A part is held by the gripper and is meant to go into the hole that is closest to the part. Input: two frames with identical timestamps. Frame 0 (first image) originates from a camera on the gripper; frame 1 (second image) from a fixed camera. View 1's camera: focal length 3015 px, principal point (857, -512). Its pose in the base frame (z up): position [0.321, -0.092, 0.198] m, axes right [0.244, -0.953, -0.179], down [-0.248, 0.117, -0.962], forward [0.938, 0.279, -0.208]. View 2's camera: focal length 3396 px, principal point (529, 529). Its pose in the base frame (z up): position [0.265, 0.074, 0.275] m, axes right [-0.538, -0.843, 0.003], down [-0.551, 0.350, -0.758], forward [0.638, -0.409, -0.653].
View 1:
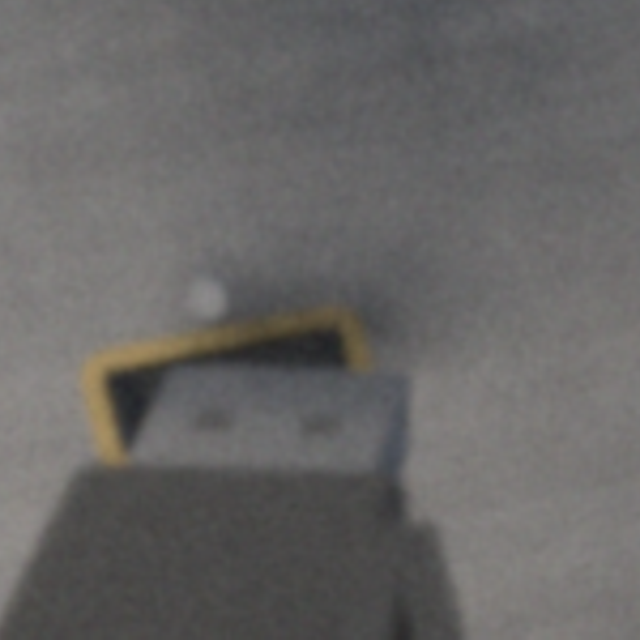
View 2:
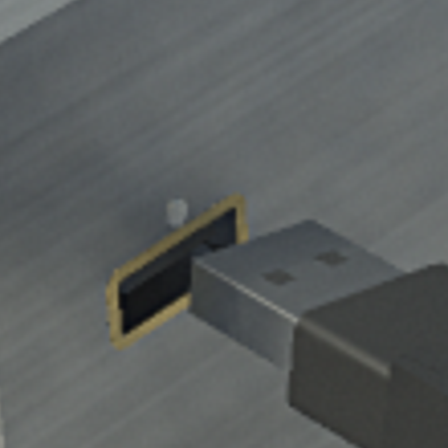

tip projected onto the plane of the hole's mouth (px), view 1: (299, 372)
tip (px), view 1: (290, 407)
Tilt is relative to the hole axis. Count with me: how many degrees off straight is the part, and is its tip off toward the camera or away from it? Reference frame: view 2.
3.5 degrees, away from the camera.
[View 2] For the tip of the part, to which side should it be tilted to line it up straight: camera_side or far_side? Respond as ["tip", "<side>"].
["tip", "camera_side"]
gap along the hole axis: 3.7 mm
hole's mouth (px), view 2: (178, 270)
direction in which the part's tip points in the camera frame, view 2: [-0.73, -0.44, 0.53]
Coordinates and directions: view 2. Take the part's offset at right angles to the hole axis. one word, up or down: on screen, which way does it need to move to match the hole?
down
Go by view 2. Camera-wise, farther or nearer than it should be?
Farther
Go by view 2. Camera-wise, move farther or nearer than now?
Nearer
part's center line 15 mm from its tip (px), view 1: (227, 572)
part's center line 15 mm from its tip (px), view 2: (393, 348)
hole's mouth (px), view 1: (231, 390)
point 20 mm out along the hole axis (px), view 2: (385, 378)
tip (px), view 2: (248, 264)
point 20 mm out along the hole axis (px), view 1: (170, 609)
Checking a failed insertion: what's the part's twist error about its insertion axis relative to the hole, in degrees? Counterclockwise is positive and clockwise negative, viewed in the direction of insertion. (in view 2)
-11.7°
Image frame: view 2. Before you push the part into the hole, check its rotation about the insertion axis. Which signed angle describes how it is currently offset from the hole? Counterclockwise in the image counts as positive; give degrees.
-11.7°
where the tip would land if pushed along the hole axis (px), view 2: (212, 245)
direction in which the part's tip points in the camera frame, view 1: [0.01, -0.20, 0.98]
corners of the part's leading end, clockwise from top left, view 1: (170, 363), (410, 369), (410, 451), (172, 445)
